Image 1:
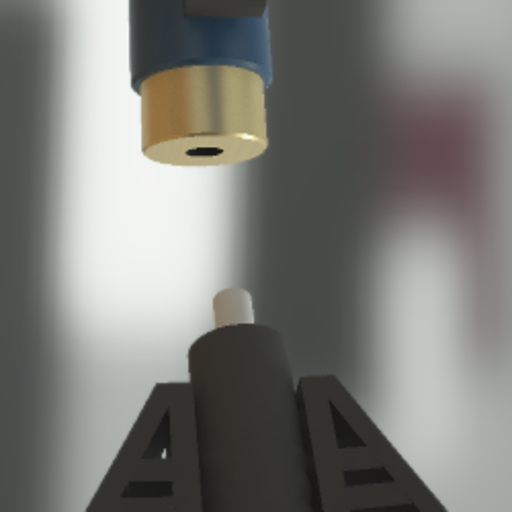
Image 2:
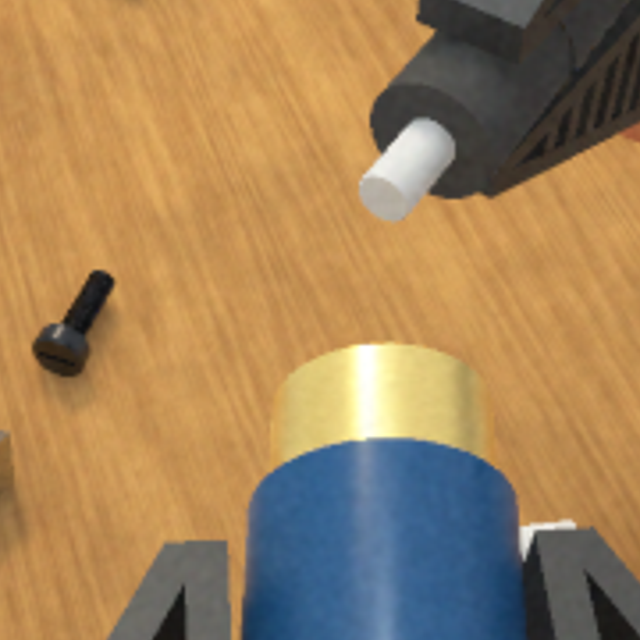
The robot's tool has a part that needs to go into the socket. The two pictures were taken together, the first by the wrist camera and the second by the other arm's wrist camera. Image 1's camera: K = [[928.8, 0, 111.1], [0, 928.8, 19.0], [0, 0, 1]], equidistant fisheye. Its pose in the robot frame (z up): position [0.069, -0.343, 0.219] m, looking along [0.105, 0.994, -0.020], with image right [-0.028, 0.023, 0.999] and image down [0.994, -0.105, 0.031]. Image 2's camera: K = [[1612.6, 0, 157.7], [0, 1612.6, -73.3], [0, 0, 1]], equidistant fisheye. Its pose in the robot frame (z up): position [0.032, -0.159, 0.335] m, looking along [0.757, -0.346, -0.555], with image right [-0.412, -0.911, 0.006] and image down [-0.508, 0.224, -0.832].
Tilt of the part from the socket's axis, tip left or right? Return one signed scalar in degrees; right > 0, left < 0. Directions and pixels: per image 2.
-31

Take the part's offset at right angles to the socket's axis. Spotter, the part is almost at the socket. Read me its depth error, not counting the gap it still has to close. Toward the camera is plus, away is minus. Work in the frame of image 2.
+3.0 mm

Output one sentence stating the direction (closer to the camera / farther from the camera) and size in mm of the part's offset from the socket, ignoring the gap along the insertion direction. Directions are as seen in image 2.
The part is 3.0 mm closer to the camera.

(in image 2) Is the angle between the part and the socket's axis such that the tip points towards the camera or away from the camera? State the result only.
towards
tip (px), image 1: (231, 298)
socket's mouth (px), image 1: (204, 152)
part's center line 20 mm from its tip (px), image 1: (245, 421)
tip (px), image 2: (383, 199)
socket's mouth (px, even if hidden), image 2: (382, 408)
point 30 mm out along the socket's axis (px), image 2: (377, 158)
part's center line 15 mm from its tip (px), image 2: (459, 108)
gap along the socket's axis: 21.6 mm
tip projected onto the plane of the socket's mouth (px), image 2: (387, 386)
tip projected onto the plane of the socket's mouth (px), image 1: (225, 151)

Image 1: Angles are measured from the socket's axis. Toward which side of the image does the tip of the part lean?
Left
